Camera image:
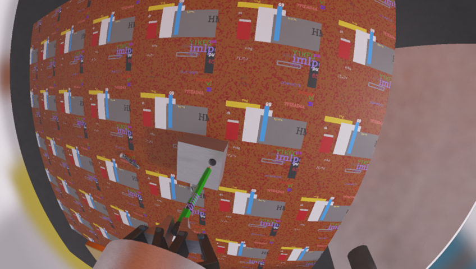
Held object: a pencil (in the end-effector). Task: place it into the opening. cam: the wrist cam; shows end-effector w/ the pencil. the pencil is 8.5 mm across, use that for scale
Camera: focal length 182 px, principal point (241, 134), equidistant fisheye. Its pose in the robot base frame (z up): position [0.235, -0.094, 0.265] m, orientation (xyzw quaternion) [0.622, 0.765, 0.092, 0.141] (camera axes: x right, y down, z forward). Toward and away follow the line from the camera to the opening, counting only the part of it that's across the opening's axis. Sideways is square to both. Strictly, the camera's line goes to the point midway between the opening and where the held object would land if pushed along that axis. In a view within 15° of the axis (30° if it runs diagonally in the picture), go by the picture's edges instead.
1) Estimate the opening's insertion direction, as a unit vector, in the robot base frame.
[0.00, 0.00, -1.00]
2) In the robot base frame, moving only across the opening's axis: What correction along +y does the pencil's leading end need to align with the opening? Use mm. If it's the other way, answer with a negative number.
0
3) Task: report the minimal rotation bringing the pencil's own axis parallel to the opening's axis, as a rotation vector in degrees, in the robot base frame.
[0, 0, 0]
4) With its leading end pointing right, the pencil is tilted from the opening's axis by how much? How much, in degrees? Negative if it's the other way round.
0
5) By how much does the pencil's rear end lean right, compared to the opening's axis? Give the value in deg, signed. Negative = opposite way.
0
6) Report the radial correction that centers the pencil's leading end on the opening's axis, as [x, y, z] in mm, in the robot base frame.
[-1.0, -0.1, 0.0]
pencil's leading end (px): (210, 166)
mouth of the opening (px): (212, 162)
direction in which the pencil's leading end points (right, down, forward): [0.10, -0.32, 0.94]
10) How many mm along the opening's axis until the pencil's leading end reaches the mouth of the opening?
Can't tell exactly from this far: about 0 to 15 mm. A closer look would settle it.
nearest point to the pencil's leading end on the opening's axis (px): (210, 165)
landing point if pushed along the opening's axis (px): (212, 162)
